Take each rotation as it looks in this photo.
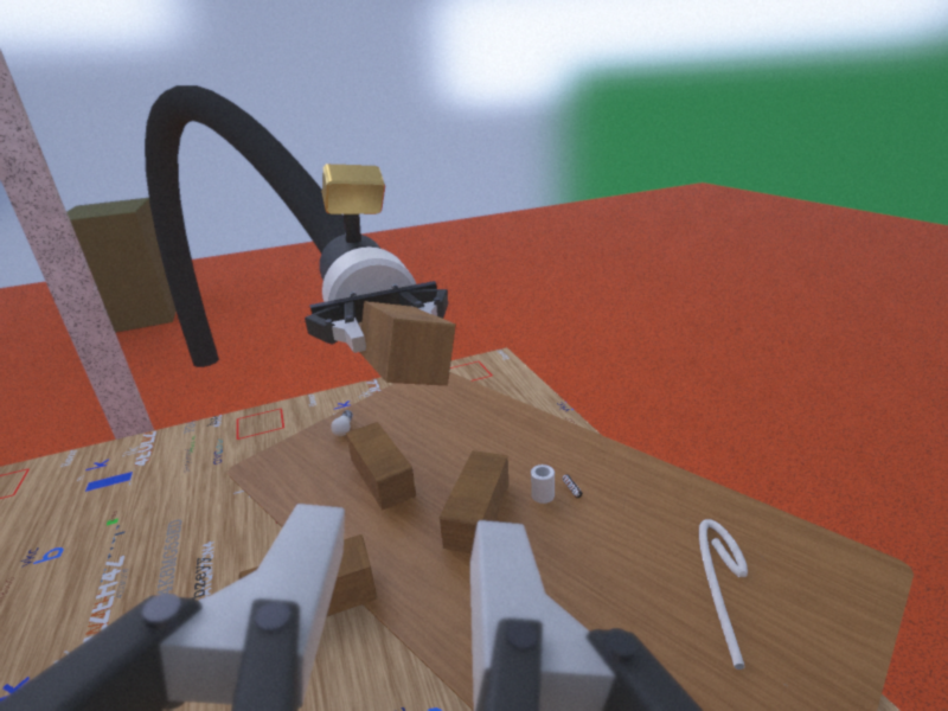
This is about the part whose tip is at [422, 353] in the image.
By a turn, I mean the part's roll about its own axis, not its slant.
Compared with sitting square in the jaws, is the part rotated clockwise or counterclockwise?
clockwise
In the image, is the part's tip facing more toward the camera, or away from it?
toward
